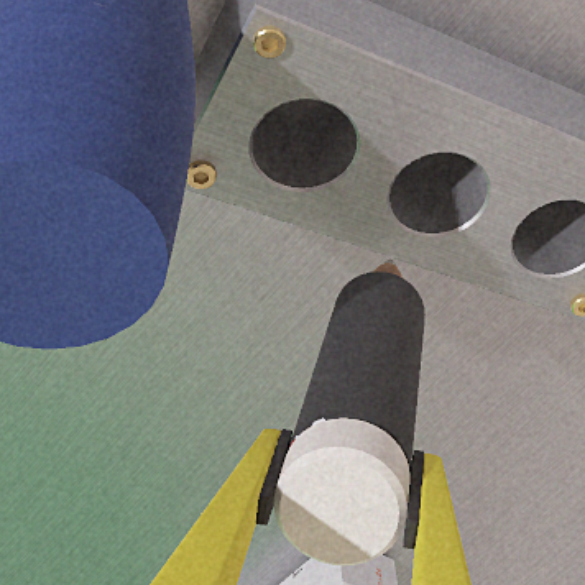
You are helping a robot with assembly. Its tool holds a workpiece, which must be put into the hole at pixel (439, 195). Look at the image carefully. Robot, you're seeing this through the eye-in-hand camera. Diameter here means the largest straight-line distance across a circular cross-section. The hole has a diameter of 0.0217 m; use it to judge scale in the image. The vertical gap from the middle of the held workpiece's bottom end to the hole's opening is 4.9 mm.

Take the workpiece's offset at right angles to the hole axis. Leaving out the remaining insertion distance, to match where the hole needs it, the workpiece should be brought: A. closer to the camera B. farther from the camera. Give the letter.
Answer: A

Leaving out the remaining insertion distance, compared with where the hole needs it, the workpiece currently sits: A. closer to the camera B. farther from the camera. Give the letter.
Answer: B

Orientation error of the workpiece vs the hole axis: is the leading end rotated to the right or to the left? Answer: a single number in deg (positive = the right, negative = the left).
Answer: +7

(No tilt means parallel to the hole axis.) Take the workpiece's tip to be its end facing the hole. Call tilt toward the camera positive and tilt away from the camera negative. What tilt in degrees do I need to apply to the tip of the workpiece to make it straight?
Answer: +23°

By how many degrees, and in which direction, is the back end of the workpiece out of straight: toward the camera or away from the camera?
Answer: 23°, toward the camera
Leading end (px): [390, 262]
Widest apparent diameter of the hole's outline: 99 px
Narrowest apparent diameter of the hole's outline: 78 px
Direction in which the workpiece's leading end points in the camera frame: [0.06, -0.25, 0.97]
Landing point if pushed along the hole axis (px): [387, 249]
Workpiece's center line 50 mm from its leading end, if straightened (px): [428, 439]
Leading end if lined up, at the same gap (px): [443, 209]
